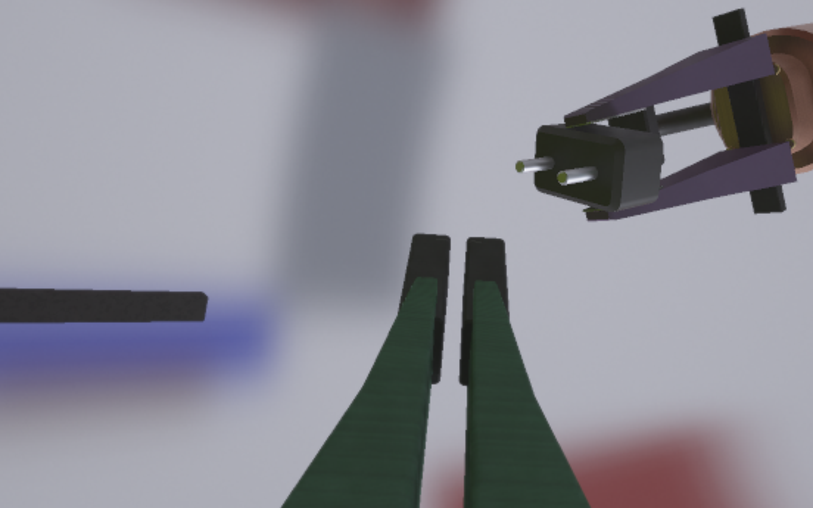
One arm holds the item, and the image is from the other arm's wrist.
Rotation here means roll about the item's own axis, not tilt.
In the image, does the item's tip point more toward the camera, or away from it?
Toward
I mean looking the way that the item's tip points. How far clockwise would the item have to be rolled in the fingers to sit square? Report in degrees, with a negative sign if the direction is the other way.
+17
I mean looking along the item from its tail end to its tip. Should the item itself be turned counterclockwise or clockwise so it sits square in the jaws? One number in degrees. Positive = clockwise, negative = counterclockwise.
+17
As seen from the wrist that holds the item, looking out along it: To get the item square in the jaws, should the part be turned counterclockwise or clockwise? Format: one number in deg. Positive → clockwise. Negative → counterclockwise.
+17
